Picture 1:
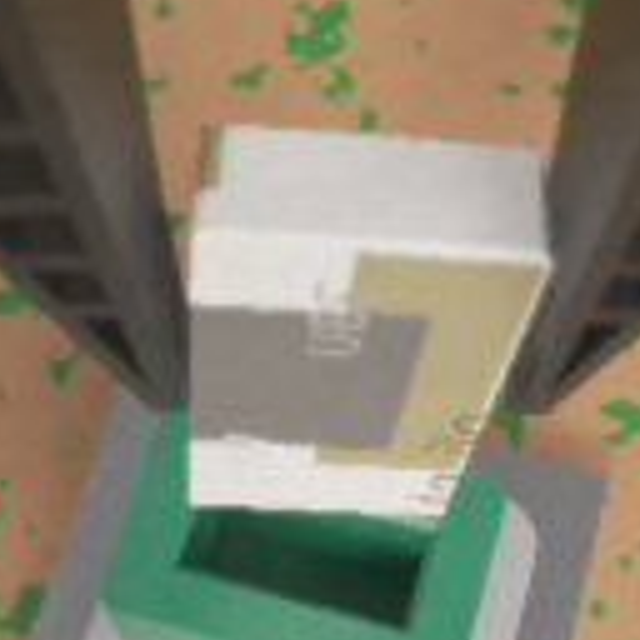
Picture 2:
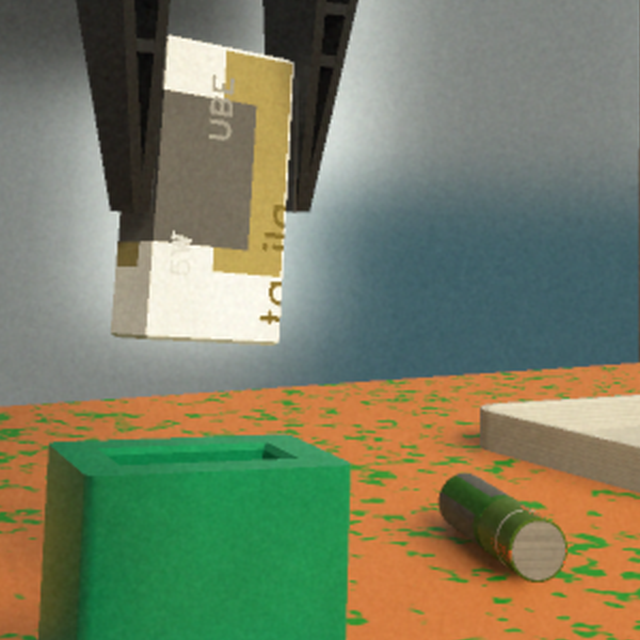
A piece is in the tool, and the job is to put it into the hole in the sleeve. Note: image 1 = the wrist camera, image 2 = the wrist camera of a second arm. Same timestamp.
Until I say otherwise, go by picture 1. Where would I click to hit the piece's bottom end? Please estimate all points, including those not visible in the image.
[316, 464]
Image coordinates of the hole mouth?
[305, 544]
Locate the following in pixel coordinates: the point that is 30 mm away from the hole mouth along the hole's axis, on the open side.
[306, 445]
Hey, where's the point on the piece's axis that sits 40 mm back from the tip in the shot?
[362, 245]
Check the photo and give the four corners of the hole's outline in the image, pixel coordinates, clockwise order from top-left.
[209, 466], [432, 528], [405, 625], [177, 560]
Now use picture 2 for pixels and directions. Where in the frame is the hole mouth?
[197, 453]
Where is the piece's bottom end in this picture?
[195, 341]
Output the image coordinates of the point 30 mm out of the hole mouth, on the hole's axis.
[205, 259]
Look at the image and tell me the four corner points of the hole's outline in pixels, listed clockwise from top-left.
[104, 449], [263, 443], [291, 457], [124, 464]
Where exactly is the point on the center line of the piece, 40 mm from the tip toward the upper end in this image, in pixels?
[212, 96]
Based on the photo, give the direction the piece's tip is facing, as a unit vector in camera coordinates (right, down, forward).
[-0.06, 0.98, -0.21]
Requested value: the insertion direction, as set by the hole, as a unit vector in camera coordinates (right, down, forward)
[-0.04, 0.99, -0.12]
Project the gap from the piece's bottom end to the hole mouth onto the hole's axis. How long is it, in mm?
16.8 mm
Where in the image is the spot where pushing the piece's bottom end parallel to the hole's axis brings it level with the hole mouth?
[191, 449]
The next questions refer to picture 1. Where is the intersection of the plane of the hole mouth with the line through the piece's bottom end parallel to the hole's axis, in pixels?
[314, 517]
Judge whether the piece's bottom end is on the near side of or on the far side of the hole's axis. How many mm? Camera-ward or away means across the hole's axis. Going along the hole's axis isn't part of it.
far side, 3.3 mm
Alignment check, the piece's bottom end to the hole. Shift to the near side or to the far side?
near side
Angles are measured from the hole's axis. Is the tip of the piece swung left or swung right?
It's swung left.
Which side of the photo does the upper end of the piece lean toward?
The right.
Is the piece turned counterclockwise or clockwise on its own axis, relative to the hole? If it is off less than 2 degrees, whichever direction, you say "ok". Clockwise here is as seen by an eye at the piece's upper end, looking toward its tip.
counterclockwise
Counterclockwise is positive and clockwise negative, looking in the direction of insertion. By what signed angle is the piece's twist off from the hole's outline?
+15°
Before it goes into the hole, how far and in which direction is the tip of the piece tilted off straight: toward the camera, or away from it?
4° toward the camera
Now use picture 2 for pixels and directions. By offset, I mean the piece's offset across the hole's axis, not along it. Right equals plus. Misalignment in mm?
-1.0 mm
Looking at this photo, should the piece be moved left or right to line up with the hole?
It should be moved right.
